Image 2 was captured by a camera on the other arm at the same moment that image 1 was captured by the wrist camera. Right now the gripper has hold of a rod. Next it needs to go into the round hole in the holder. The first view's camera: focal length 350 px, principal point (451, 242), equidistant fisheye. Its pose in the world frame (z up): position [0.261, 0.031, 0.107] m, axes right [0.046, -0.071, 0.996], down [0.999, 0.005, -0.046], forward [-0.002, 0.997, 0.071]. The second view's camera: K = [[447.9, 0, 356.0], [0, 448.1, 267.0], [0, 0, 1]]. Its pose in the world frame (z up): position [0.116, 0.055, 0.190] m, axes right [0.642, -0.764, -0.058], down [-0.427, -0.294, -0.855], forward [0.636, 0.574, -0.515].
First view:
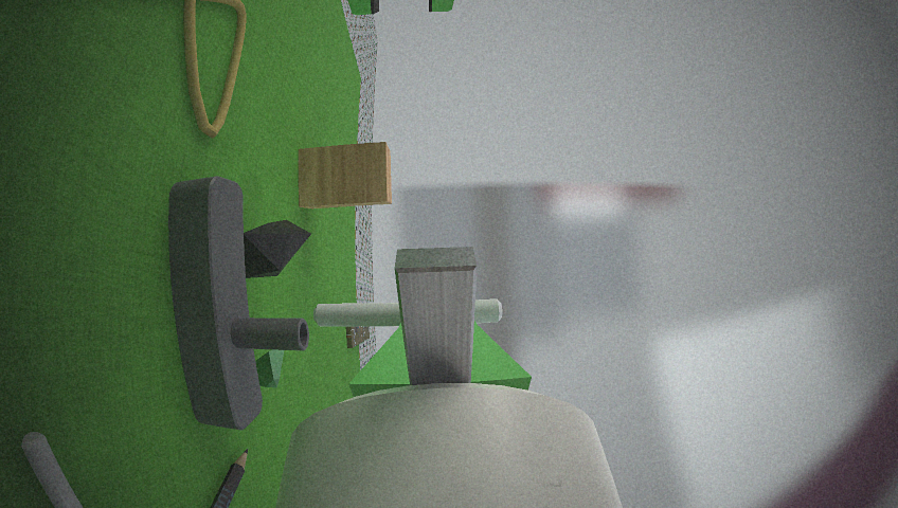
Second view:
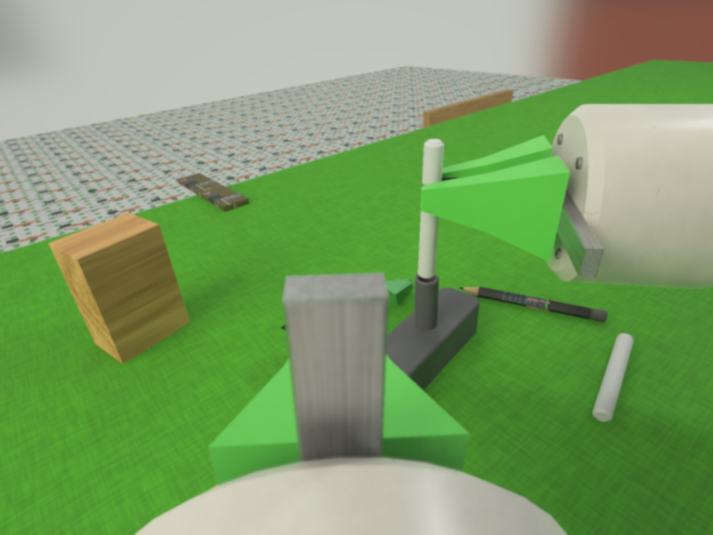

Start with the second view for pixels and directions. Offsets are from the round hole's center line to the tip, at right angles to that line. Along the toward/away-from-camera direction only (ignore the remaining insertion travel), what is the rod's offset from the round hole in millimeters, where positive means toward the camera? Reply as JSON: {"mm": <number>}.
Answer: {"mm": 10.6}
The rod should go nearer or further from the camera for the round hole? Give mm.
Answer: Further, 10.6 mm.
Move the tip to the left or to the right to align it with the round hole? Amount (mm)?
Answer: Right, 0.3 mm
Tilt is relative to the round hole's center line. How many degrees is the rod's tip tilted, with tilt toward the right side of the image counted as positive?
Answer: -1.5°
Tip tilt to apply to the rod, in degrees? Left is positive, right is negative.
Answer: -1.5°
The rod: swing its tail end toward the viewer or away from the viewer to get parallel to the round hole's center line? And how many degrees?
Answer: 0.0°
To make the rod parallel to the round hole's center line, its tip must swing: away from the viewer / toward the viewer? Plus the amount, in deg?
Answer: 0.0°
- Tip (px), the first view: (315, 314)
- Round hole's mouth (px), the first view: (304, 334)
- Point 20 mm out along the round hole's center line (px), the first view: (350, 334)
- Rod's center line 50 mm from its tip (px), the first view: (446, 312)
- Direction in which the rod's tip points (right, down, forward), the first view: [-1.00, 0.03, -0.05]
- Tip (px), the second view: (426, 275)
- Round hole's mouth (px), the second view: (426, 277)
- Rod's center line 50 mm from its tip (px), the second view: (431, 184)
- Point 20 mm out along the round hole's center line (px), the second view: (427, 245)
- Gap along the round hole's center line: 7.9 mm
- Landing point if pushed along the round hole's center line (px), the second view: (426, 288)
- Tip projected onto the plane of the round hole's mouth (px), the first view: (297, 314)
